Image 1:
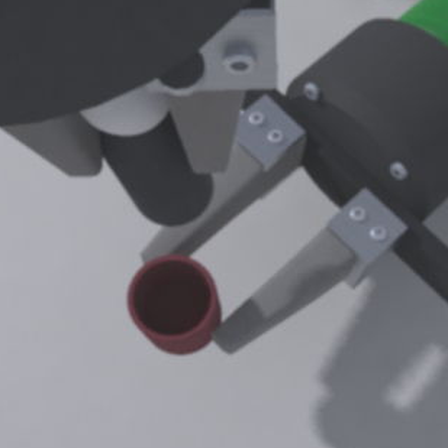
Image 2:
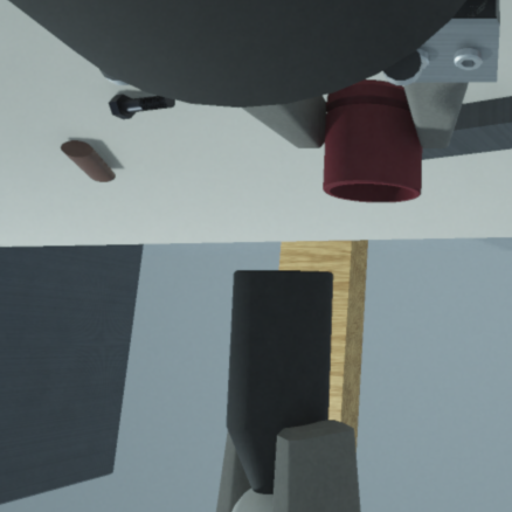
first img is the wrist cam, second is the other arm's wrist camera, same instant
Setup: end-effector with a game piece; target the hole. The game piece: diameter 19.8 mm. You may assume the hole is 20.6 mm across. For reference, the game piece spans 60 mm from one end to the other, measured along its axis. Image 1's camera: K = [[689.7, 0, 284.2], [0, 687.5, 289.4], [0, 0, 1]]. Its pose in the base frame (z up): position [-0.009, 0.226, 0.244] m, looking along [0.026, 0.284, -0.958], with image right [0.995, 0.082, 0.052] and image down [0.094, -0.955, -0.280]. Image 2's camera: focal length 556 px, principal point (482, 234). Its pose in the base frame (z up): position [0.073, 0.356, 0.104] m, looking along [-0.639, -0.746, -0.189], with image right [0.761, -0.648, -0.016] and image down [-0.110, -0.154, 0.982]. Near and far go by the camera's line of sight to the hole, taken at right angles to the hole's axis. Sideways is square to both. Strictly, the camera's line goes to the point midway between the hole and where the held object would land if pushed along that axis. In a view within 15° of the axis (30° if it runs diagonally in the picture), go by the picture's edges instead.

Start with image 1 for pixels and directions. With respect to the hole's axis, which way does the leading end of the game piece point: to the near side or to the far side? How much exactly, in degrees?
1 deg to the far side
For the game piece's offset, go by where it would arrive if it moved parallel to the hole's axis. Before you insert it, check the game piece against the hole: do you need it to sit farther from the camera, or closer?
Closer
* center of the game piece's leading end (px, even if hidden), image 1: (173, 188)
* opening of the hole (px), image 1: (172, 297)
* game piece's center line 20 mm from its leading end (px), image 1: (157, 155)
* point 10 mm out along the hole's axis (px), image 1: (167, 288)
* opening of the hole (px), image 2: (372, 193)
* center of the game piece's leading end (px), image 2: (285, 271)
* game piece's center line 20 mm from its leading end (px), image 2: (281, 368)
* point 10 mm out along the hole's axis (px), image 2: (371, 233)
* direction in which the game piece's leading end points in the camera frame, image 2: [0.01, -1.00, 0.09]
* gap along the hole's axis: 2.05 cm
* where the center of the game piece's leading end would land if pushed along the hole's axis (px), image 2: (290, 176)
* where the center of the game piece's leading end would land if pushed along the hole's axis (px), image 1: (182, 217)
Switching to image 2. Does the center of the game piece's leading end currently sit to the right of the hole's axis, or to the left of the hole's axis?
left
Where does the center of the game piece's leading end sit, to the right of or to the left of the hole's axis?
left
